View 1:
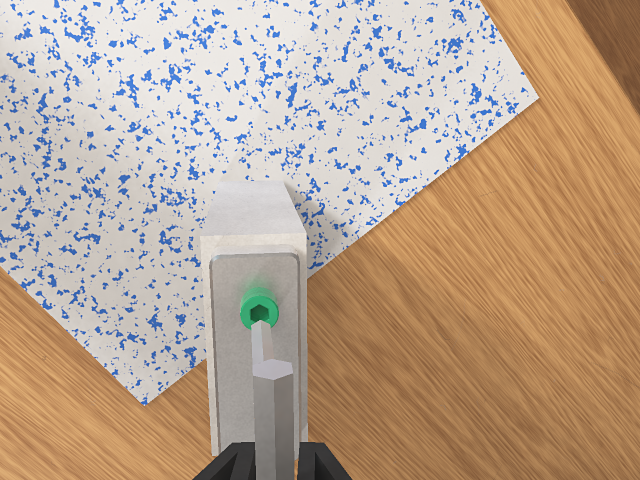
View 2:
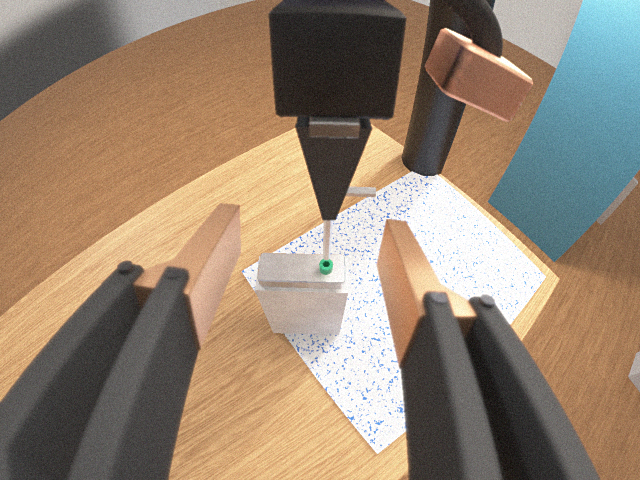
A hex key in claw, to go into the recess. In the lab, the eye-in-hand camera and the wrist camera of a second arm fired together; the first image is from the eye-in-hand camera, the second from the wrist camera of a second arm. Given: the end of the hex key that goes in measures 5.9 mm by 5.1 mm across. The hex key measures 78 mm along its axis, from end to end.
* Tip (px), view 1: [260, 329]
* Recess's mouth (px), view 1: [259, 314]
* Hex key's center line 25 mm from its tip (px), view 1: [264, 372]
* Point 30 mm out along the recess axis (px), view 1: [262, 361]
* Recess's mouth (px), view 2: [326, 264]
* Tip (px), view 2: [326, 257]
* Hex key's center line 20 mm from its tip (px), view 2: [327, 243]
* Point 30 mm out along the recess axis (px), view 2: [327, 243]
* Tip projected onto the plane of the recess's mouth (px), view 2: [326, 264]
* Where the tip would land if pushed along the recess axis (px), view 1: [259, 314]
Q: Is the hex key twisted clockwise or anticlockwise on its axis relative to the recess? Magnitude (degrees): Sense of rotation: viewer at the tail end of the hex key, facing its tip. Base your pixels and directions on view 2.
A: 0 degrees
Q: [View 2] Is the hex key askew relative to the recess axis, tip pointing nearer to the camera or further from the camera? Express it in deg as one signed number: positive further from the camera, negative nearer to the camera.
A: 0
